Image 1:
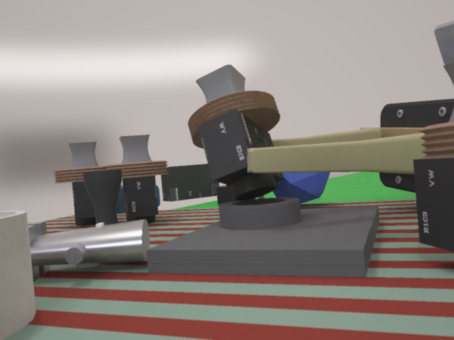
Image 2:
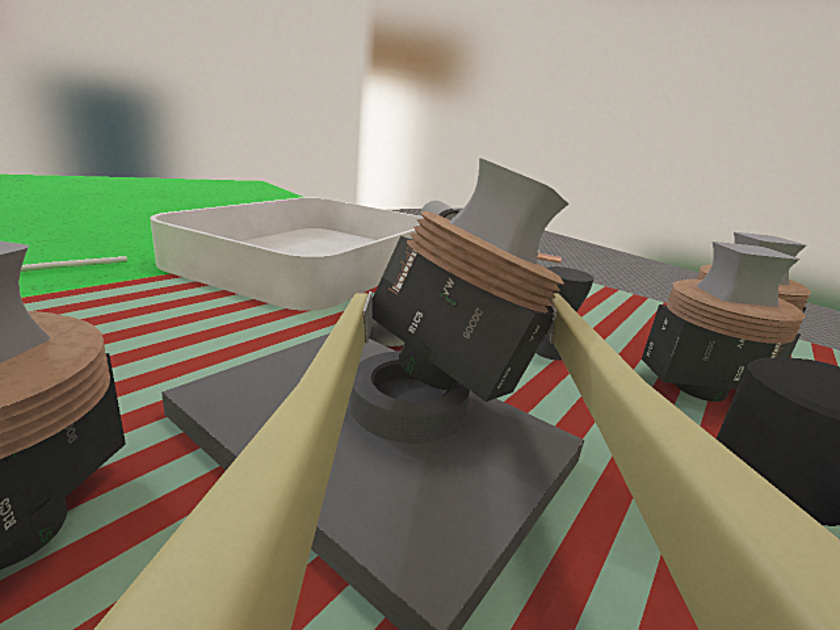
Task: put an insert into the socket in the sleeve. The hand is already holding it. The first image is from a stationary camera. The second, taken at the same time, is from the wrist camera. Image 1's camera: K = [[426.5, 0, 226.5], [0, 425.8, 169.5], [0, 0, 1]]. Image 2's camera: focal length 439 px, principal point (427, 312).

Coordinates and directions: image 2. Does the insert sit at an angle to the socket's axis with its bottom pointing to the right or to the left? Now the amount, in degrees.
19 degrees left
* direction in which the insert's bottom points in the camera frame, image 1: [0.27, 0.92, -0.28]
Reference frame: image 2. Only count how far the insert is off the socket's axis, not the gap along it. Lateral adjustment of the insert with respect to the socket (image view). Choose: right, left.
Left
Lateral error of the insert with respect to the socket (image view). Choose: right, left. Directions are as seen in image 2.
Right
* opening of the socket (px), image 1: (258, 201)
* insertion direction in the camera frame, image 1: [0.08, 1.00, 0.01]
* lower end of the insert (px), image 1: (256, 193)
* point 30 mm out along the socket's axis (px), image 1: (253, 140)
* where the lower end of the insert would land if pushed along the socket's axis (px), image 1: (256, 201)
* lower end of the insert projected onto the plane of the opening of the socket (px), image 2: (426, 381)
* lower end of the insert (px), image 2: (427, 371)
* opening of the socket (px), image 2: (411, 378)
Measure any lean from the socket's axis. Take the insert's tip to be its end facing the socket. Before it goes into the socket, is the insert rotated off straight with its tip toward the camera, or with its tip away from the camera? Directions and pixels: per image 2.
It's rotated with its tip toward the camera.
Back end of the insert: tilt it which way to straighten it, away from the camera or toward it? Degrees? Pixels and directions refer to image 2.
Toward the camera, 7°
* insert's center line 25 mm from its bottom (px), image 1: (242, 147)
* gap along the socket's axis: 3.7 mm
